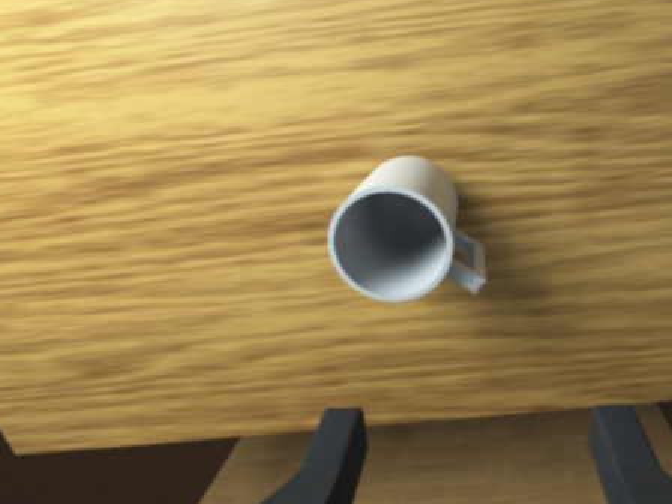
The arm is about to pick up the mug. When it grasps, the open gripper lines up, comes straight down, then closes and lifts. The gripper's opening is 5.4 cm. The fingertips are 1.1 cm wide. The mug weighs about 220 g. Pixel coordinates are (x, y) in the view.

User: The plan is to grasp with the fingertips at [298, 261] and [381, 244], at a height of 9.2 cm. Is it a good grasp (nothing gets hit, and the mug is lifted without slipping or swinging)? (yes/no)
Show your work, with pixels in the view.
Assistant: Way in: clear.
The fingers overlap it by 0.6 cm from their tips.
Width at the pads: 0.4 cm
Once gripped, the pads press on it head-on.
Weight: about 220 g
Center of mass: [411, 222], 4.0 cm horizontally from the middle of where it's gripped
The pads can hold that.
Answer: yes
